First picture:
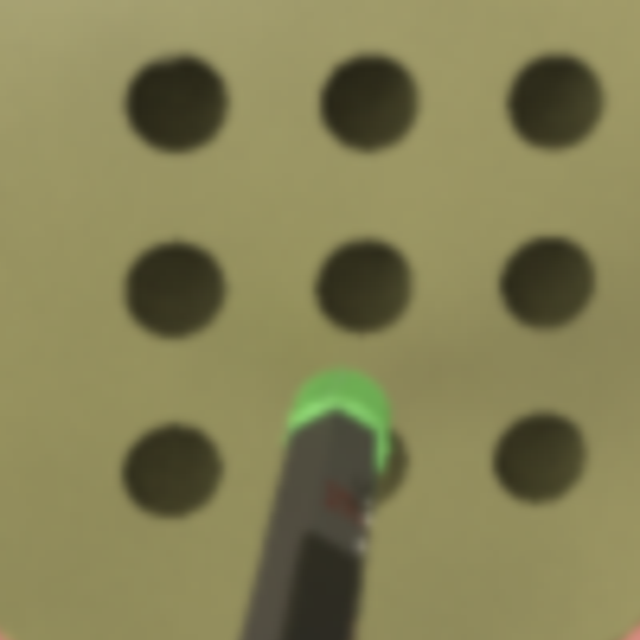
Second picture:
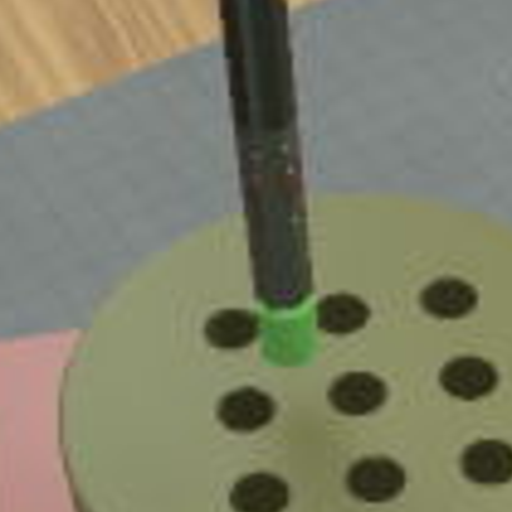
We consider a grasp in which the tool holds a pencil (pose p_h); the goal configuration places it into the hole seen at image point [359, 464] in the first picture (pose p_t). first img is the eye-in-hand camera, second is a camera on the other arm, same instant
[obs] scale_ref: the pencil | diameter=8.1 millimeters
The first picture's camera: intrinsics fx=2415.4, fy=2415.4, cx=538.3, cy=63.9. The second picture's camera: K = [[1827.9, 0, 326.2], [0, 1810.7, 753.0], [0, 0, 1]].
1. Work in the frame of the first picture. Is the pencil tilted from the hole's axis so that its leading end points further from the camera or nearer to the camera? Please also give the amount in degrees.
Further, 4°
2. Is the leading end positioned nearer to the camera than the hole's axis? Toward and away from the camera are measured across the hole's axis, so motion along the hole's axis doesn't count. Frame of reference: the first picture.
Yes
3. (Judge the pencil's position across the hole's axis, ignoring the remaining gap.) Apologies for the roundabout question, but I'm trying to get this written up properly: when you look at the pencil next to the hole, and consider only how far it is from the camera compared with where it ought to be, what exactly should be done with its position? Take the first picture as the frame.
Move it farther from the camera
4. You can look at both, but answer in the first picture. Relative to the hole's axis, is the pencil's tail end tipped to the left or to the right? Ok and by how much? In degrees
Left, 10°
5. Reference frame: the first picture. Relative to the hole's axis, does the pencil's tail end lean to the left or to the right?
Left
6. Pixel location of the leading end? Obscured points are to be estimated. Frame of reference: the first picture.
[342, 411]
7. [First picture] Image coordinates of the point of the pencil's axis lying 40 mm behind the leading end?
[305, 609]
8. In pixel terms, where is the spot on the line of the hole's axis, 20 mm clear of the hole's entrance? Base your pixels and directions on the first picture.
[393, 554]
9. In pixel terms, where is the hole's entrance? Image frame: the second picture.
[245, 409]
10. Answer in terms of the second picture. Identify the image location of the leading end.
[290, 355]
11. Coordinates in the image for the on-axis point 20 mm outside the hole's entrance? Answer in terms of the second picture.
[232, 307]
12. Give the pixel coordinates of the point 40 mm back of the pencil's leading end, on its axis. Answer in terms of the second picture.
[262, 88]
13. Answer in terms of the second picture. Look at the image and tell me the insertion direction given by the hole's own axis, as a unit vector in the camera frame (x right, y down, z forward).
[0.05, 0.52, 0.85]
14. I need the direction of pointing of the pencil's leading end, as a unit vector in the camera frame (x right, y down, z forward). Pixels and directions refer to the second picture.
[0.07, 0.67, 0.74]
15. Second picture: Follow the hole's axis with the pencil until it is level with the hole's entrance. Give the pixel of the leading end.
[293, 389]
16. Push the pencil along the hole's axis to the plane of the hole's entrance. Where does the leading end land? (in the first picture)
[331, 385]
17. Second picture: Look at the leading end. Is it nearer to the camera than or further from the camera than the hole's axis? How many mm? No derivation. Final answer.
Further, 3.0 mm
